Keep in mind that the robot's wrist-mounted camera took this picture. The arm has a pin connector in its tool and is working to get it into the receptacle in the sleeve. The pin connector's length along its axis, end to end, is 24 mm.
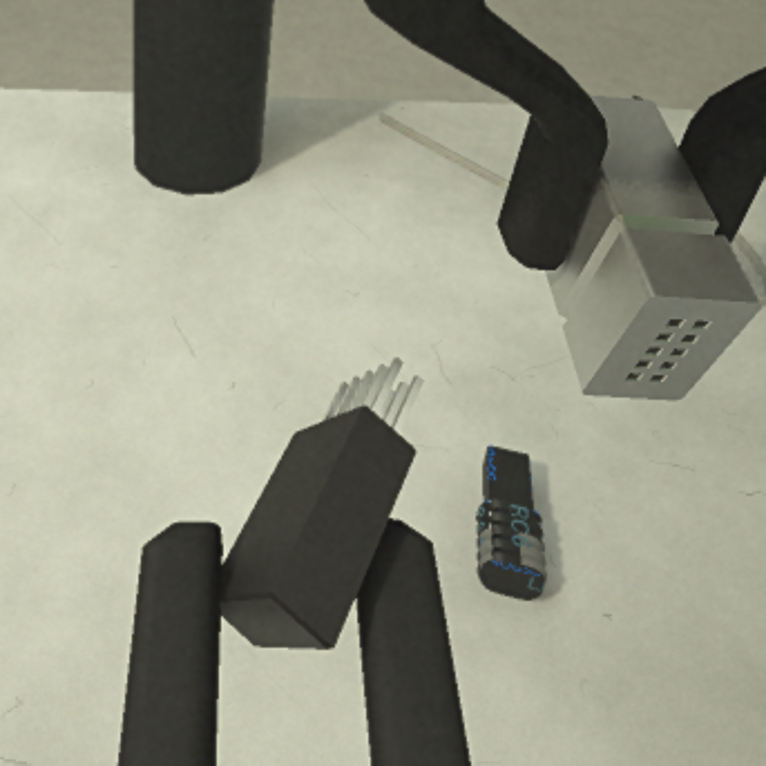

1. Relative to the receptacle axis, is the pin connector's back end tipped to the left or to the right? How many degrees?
left, 28°
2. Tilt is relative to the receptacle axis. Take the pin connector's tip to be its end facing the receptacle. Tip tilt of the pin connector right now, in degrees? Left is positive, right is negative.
-28°
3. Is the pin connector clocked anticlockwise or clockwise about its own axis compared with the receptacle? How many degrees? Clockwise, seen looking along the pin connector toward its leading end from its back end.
clockwise, 23°
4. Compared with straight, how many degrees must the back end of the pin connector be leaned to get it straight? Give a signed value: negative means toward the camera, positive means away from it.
+11°
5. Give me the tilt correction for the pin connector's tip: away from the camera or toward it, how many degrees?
Toward the camera, 11°
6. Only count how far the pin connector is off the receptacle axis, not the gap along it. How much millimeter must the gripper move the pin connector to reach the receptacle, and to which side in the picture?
27.6 mm to the right
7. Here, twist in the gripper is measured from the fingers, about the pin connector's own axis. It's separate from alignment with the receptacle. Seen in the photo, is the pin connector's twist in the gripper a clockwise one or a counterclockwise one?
It's a clockwise twist.
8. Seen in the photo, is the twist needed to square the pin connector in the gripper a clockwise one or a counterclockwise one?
It's a counterclockwise twist.
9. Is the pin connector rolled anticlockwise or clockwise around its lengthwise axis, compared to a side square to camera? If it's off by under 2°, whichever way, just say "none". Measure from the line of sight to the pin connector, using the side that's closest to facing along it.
clockwise
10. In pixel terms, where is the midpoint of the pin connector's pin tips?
(380, 381)
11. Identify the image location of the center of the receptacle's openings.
(666, 352)
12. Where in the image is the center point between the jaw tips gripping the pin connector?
(286, 536)
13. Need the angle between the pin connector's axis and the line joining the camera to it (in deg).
61°
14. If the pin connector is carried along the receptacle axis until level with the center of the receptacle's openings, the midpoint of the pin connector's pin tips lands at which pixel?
(378, 361)
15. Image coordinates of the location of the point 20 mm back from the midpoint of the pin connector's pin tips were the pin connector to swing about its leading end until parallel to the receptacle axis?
(406, 620)
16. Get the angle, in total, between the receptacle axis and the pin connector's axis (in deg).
30°
